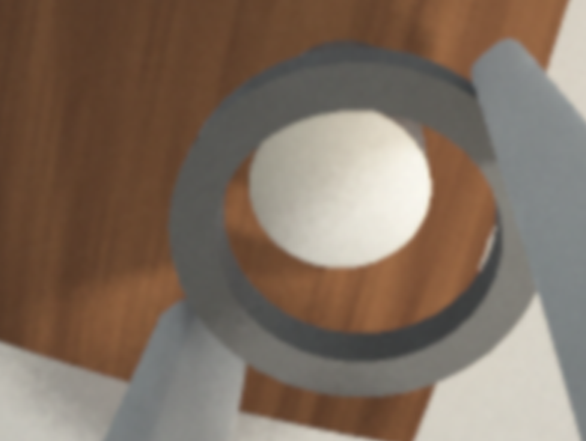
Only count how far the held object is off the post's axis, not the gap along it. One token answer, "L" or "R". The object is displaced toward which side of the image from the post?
R
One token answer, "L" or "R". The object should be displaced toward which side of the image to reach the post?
L
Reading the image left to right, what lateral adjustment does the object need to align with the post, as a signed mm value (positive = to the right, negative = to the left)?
-2 mm
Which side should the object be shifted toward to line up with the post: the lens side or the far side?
the lens side
